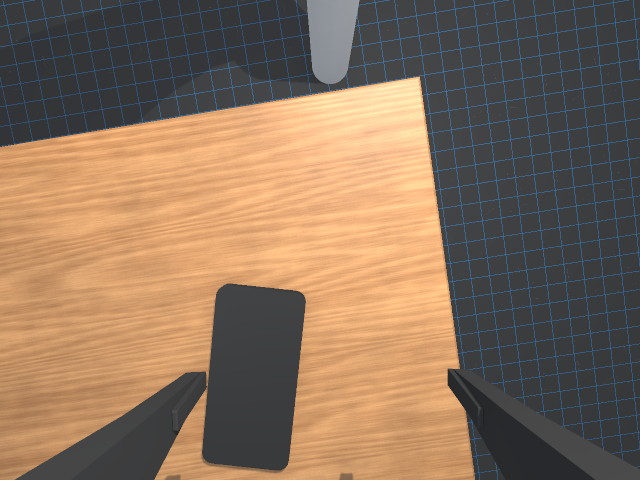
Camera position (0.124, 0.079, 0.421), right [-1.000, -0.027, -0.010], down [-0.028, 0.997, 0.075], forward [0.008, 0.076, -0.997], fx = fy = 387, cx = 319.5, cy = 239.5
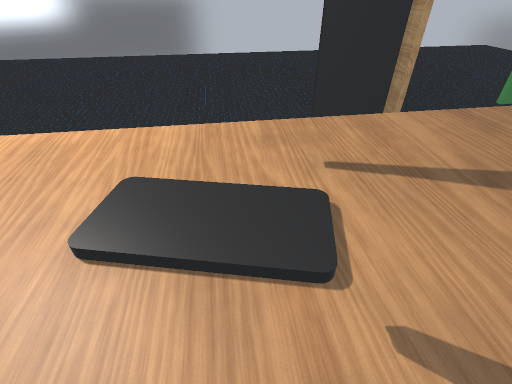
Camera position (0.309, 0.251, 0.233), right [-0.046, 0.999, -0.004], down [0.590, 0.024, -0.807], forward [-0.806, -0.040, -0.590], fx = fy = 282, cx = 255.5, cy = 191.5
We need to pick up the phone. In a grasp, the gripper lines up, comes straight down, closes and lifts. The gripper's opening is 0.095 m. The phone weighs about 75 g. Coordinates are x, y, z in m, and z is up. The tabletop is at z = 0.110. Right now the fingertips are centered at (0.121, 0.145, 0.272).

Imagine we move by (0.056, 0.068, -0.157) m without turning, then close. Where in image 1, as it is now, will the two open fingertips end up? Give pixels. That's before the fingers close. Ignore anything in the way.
(196, 374) and (312, 373)

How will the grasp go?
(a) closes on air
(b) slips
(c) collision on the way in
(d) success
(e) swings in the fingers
d

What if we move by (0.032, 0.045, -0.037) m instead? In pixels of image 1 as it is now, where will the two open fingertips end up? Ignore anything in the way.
(164, 431) and (353, 429)

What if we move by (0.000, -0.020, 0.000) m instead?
(207, 329) and (449, 326)
